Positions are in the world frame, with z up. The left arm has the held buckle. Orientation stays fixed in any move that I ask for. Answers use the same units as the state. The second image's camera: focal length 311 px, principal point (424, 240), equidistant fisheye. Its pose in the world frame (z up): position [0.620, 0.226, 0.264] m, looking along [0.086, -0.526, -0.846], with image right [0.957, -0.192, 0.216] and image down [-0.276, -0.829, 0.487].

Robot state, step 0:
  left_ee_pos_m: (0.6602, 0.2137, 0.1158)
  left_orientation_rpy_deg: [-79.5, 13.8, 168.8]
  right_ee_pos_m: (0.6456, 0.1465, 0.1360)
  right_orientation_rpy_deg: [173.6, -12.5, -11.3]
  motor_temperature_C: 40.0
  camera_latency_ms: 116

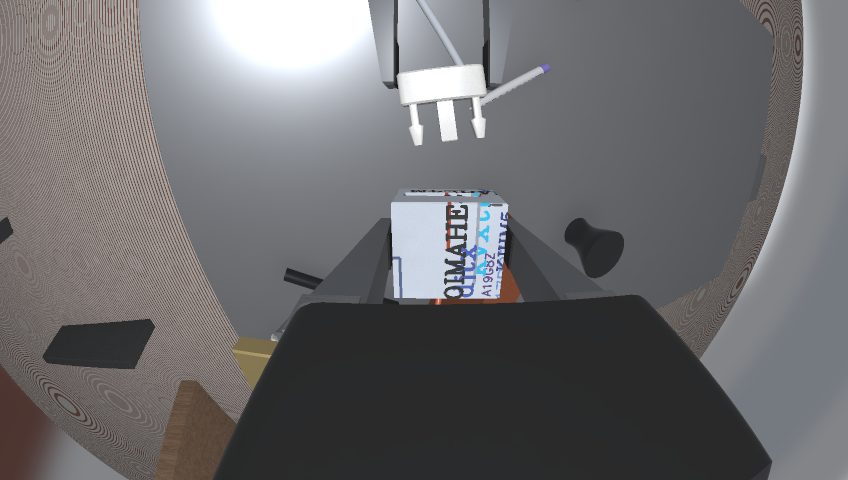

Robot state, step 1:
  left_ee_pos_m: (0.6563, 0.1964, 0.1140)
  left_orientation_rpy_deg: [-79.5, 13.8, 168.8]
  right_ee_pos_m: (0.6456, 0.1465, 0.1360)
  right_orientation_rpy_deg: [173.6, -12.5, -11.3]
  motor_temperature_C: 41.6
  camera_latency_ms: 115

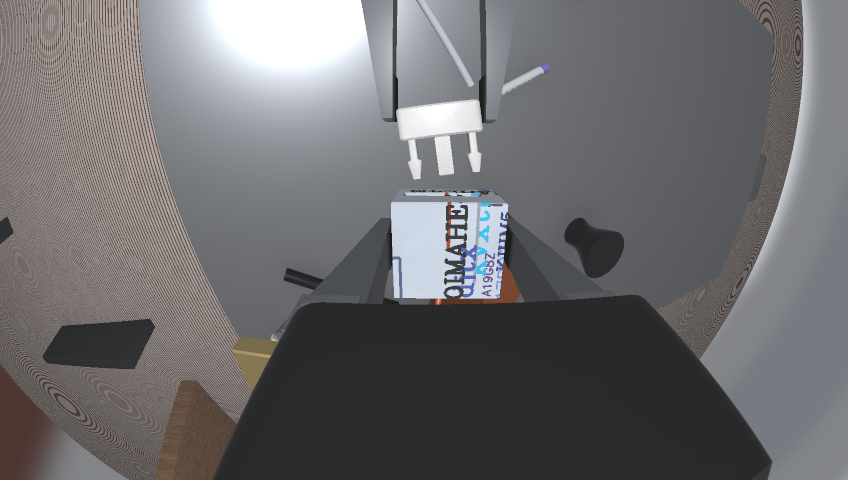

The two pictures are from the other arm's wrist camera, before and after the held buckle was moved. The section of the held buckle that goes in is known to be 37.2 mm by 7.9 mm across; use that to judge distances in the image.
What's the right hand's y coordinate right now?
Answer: 0.1465
